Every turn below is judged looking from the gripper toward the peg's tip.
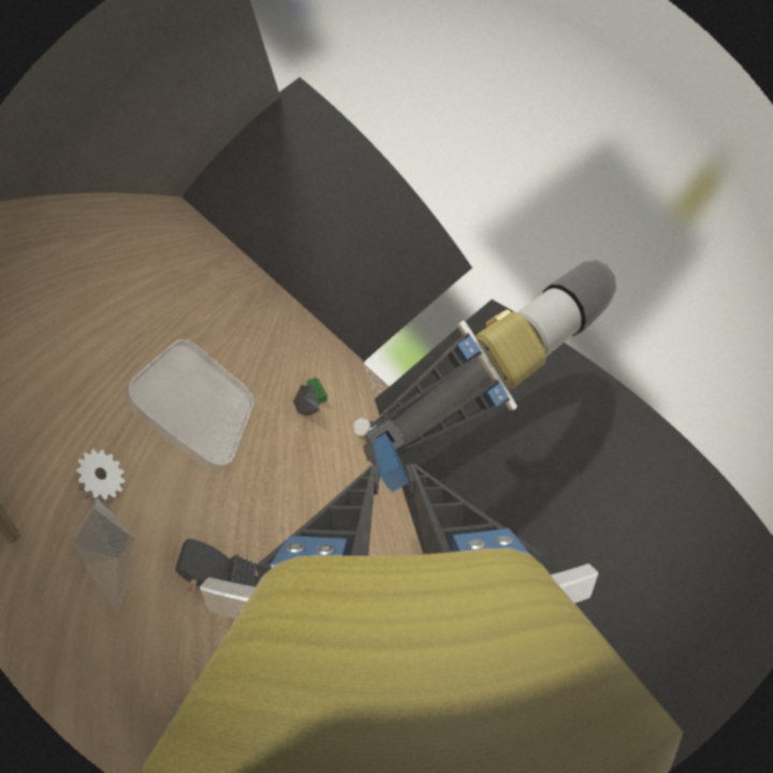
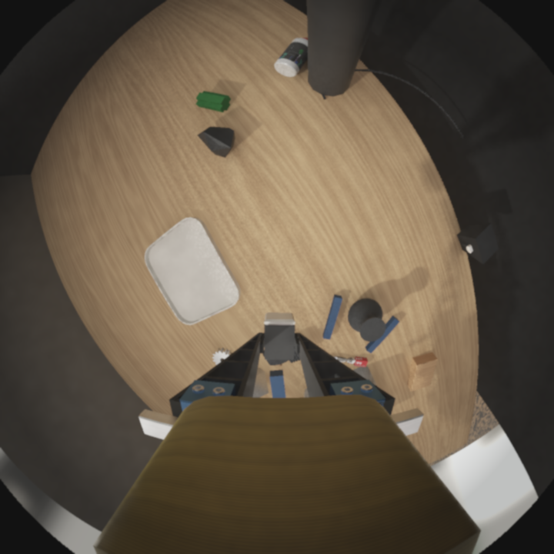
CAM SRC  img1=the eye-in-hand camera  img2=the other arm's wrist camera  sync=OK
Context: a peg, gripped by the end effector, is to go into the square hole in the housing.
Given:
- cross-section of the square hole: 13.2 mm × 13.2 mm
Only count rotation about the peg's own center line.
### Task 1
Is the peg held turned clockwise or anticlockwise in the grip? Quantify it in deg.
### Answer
anticlockwise, 31.5 deg
